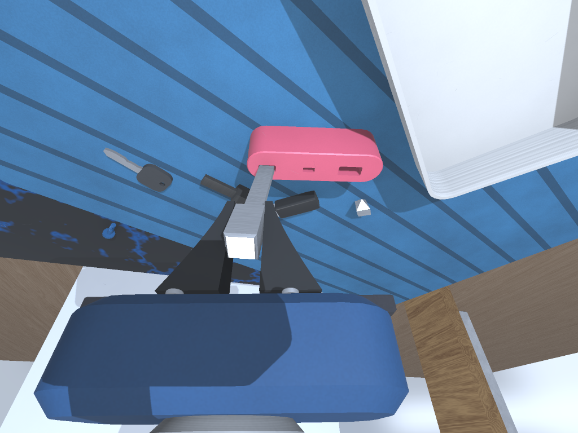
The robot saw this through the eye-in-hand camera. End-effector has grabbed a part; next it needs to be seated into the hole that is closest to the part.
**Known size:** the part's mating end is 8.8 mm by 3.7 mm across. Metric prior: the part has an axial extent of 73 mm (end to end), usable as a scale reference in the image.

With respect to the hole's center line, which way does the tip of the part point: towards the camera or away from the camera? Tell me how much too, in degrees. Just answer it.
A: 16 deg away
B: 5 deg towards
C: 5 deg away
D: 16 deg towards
A

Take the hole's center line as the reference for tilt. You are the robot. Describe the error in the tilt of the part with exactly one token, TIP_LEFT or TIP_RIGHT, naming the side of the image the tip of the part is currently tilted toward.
TIP_RIGHT

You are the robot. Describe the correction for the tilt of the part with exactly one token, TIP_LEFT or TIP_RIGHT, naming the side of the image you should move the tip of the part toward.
TIP_LEFT
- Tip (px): (267, 168)
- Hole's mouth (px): (267, 168)
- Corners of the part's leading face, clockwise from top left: (259, 165), (274, 165), (274, 171), (259, 170)
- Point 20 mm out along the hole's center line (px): (265, 192)
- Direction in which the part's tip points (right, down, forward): [0.07, -0.57, 0.82]
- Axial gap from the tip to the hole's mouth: 1.0 mm
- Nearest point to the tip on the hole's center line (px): (267, 169)
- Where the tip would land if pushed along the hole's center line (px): (267, 167)
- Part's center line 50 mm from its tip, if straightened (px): (263, 237)
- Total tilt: 17 deg
